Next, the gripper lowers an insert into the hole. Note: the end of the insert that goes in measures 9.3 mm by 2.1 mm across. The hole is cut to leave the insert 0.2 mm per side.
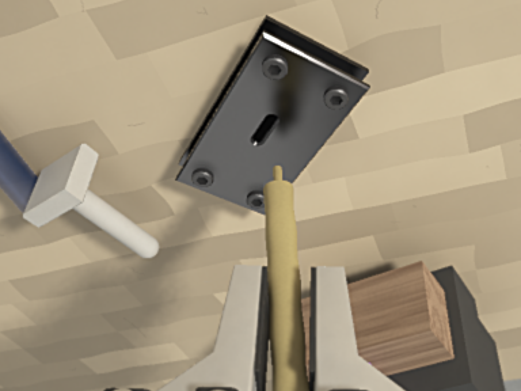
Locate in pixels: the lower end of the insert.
(277, 178)

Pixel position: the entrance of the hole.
(264, 130)

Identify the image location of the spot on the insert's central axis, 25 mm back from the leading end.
(282, 266)

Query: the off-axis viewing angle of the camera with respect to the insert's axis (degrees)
47°

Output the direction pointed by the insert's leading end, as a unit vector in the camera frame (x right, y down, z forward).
[-0.08, -0.78, 0.62]

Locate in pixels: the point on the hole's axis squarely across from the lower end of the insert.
(261, 159)

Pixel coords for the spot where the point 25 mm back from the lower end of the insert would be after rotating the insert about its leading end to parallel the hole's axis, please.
(271, 263)

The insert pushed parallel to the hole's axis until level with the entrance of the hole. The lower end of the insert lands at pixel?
(279, 149)

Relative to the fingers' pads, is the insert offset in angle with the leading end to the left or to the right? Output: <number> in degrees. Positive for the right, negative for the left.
-5

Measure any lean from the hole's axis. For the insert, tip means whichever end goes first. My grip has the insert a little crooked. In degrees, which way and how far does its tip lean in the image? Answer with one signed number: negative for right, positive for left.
5°

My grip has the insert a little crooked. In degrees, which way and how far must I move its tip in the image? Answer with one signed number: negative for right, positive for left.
-5°

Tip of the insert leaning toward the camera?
Yes

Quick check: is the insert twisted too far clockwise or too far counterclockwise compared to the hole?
counterclockwise

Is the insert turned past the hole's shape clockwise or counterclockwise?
counterclockwise

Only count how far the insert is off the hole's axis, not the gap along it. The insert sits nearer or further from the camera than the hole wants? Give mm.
Further, 5.8 mm.

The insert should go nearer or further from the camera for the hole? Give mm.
Nearer, 5.8 mm.

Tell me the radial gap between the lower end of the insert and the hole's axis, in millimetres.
7.0 mm
